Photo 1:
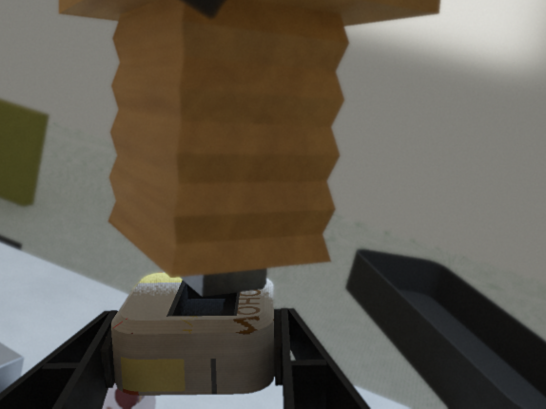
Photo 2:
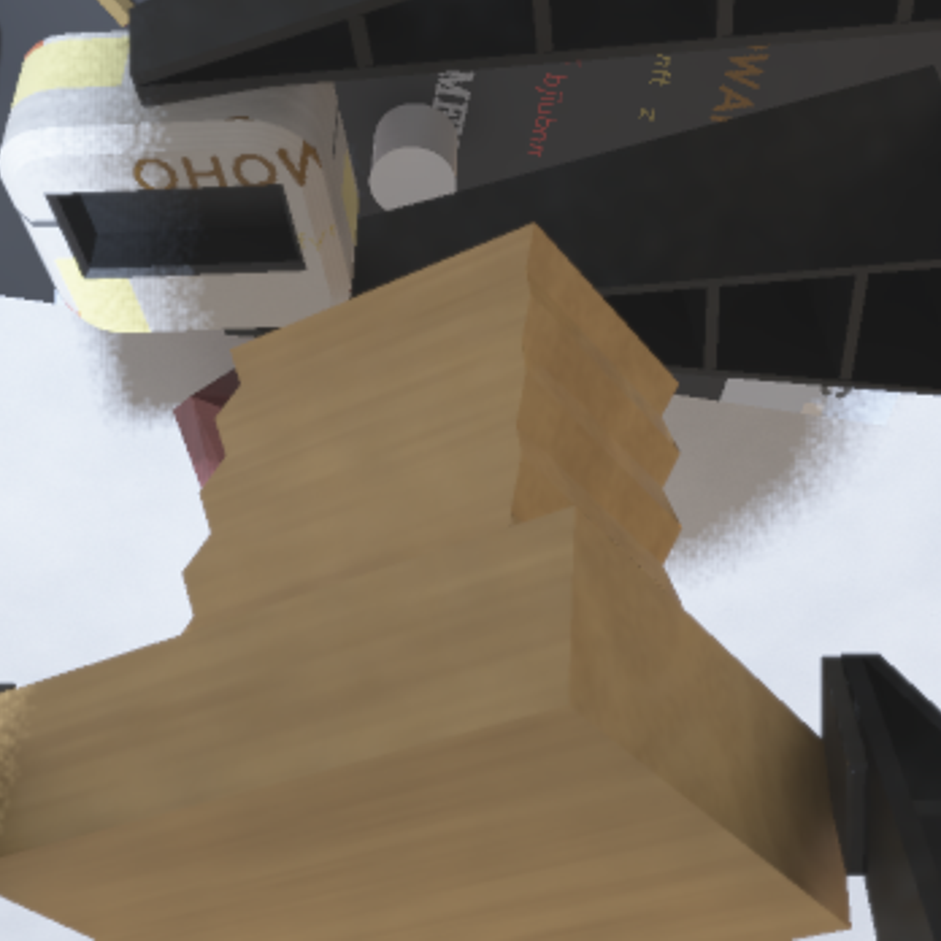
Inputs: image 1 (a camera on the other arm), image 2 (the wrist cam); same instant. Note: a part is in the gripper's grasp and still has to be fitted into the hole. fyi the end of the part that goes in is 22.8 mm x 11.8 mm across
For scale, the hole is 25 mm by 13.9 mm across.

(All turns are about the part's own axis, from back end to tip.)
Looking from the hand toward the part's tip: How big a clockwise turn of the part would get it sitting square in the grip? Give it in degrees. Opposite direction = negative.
29

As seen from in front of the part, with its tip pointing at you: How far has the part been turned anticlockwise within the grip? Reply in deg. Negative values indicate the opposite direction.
-29

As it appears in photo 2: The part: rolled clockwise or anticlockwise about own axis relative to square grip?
anticlockwise

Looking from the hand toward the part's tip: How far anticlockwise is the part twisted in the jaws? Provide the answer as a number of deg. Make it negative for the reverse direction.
29
